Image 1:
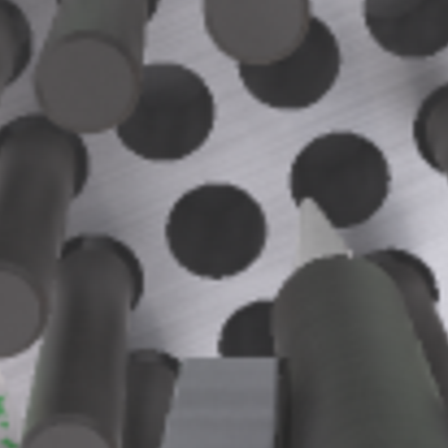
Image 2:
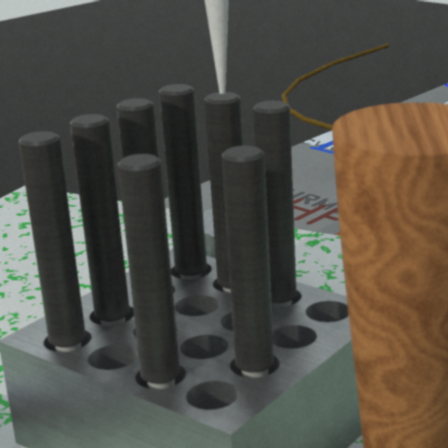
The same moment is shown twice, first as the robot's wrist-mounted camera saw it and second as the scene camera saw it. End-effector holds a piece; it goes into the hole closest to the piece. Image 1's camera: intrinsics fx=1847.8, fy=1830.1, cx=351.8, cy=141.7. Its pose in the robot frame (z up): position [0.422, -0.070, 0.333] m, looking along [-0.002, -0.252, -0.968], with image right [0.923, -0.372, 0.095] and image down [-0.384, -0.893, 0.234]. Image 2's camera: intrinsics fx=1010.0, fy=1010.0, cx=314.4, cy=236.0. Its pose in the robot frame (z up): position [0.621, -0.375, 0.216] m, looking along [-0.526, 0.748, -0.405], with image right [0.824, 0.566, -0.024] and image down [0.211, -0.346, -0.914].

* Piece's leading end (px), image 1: (307,206)
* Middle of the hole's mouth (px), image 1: (289,60)
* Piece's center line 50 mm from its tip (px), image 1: (347,352)
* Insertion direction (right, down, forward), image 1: [-0.09, -0.23, 0.97]
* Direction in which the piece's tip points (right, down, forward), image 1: [-0.09, -0.23, 0.97]
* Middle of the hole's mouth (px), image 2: (243,320)
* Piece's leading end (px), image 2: (222,92)
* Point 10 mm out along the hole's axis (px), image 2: (242,295)
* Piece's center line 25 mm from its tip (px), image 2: (217,16)
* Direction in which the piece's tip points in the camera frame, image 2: [0.02, 0.91, 0.41]
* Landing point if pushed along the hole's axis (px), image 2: (236,318)
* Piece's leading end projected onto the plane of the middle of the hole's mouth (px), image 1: (270,67)
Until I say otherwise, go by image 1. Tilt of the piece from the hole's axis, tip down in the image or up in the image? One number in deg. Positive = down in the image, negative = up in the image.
0
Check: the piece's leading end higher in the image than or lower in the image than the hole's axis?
Lower
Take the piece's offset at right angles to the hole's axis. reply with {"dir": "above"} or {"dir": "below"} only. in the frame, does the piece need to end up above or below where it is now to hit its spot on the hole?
{"dir": "above"}
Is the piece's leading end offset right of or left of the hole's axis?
Left
